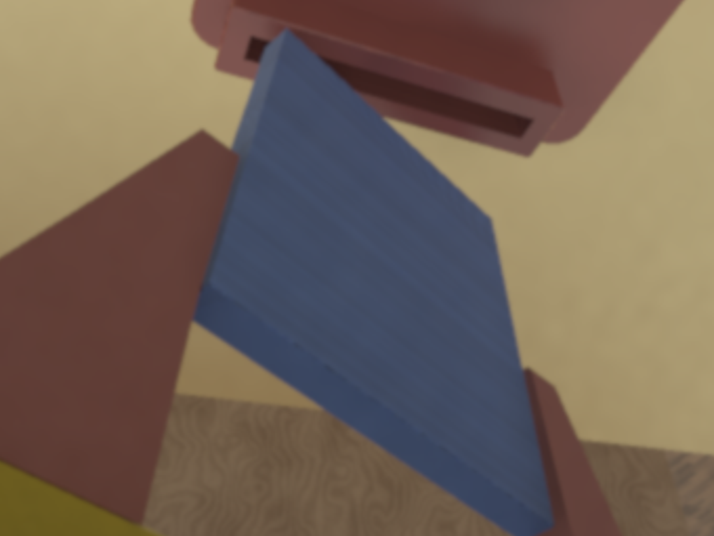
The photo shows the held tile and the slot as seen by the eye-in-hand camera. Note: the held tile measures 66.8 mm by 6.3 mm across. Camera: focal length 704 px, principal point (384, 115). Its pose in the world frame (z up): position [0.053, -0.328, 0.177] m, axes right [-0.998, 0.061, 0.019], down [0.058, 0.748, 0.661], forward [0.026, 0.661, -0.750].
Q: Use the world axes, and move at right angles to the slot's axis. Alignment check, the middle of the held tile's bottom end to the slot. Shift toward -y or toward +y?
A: -y

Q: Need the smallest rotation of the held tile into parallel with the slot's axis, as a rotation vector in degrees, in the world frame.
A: [-11, -1, 0]

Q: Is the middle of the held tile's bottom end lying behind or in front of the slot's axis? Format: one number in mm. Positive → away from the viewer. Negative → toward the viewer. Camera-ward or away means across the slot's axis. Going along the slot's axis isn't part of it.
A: 8

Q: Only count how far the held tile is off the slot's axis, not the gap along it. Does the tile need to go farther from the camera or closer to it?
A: Closer to the camera, by 8 mm.

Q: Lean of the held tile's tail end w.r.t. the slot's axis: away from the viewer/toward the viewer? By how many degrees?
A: toward, 11 degrees

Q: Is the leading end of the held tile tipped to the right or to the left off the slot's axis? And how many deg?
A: right, 1 degree

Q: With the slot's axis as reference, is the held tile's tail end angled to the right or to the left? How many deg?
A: left, 1 degree

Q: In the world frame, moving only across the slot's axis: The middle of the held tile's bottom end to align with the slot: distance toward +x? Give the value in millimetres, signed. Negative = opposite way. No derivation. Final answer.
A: -2

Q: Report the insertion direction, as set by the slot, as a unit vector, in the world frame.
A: [0.00, 0.00, -1.00]

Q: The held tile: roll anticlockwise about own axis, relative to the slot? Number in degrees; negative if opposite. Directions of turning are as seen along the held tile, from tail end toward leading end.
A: -26

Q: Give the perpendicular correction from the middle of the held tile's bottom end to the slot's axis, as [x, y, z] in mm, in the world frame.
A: [-2.4, -7.8, 0.0]

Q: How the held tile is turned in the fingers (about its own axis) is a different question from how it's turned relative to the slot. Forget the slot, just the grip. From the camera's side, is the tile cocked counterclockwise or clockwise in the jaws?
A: clockwise

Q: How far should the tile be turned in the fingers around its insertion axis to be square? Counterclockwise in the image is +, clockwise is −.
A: 3°
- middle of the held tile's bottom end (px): (387, 138)
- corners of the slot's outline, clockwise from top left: (250, 35), (534, 119), (521, 138), (243, 59)
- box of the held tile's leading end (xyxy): [265, 27, 491, 232]
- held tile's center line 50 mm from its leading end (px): (387, 305)
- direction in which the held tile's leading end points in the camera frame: [0.00, -0.51, 0.86]
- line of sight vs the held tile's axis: 32 degrees
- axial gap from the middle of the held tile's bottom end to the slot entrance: 7 mm
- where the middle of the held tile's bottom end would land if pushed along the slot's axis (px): (386, 117)
